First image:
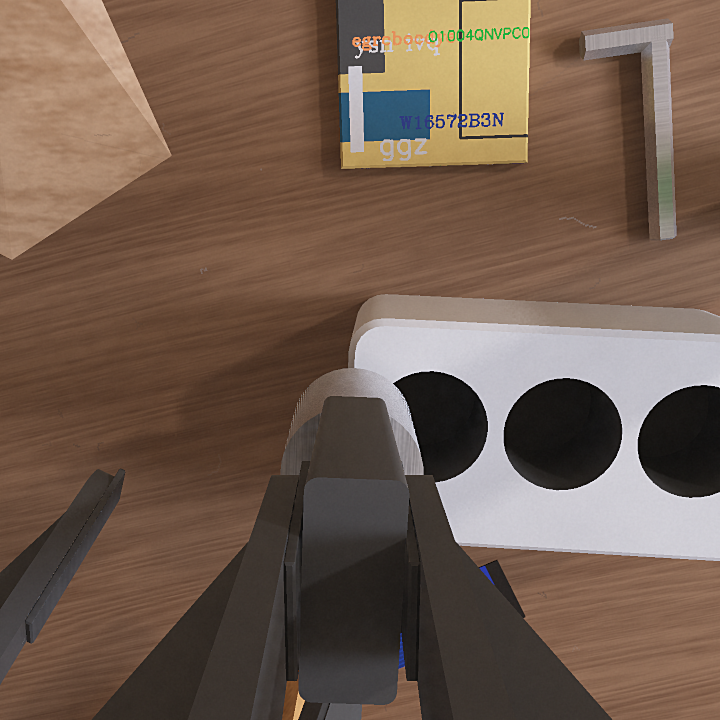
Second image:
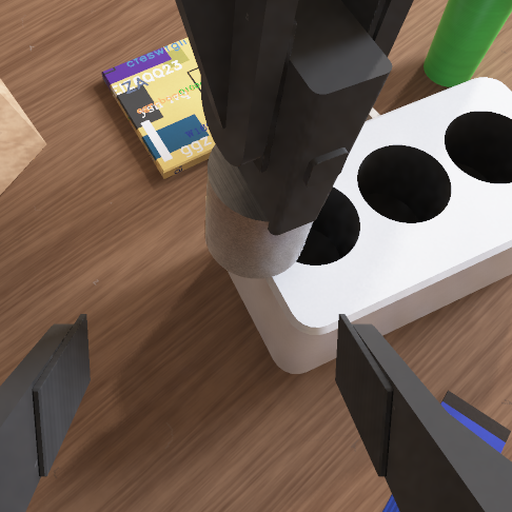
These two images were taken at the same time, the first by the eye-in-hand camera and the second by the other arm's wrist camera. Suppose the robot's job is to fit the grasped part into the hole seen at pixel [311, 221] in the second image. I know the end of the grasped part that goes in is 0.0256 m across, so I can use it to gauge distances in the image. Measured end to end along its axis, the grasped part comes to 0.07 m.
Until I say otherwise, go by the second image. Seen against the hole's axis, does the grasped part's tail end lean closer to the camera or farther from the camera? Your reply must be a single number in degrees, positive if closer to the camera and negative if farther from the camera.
-1

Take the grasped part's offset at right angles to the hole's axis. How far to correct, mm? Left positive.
-14.0 mm

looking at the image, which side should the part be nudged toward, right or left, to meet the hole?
right

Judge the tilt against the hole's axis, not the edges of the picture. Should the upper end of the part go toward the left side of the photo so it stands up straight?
Yes

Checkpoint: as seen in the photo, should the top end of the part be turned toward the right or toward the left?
left

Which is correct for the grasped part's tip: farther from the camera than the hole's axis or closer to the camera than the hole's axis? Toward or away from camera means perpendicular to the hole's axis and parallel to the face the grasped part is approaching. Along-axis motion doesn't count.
Closer
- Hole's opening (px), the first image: (429,427)
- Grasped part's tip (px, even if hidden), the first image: (352,423)
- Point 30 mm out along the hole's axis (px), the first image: (437,478)
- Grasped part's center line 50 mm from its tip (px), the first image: (352,525)
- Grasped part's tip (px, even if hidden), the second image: (254,235)
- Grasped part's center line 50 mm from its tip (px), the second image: (281,102)
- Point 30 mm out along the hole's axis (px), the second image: (331,155)
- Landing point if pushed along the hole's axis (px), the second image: (253,242)
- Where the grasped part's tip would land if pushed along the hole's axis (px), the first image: (352,418)

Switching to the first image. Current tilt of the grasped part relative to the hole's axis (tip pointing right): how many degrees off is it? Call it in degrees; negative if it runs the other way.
-3

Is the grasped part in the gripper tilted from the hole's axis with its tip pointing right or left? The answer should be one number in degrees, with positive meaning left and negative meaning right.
3
